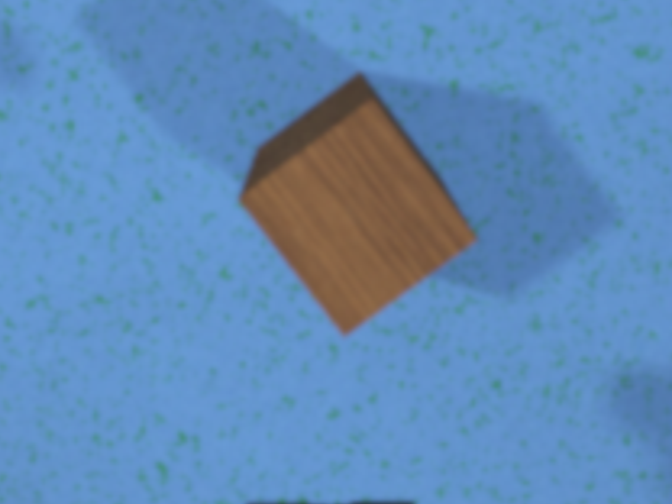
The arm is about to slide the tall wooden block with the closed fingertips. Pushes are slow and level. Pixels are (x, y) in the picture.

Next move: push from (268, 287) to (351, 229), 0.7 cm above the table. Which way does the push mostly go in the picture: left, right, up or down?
right

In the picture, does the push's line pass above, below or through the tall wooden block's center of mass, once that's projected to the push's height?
Below it

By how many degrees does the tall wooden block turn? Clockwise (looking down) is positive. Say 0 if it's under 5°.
-41
